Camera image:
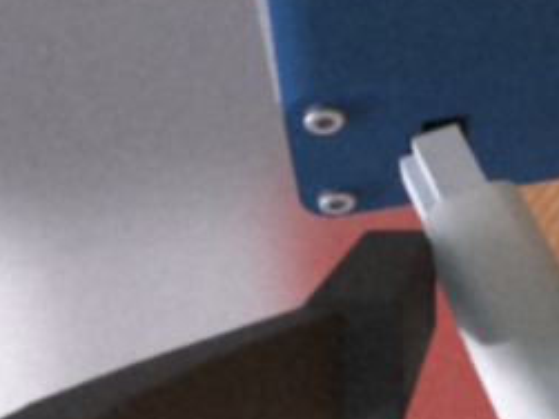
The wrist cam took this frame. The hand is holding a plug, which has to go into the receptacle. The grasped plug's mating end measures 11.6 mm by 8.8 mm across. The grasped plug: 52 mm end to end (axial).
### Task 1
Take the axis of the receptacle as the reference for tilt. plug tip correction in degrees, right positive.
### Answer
10
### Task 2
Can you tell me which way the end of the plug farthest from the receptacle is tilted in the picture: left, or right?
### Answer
Right
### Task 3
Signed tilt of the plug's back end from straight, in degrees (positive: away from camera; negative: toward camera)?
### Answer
-5°
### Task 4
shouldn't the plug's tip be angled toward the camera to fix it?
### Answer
yes
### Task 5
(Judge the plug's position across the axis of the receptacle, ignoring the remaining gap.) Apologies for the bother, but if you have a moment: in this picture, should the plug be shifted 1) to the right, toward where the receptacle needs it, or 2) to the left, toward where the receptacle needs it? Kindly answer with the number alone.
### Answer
1
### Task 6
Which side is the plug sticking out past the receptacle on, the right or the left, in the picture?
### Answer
left
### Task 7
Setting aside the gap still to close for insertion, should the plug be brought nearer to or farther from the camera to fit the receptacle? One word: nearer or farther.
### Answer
farther
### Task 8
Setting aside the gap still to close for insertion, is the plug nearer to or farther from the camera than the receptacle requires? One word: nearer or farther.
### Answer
nearer
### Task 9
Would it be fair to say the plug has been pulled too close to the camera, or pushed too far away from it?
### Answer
pulled
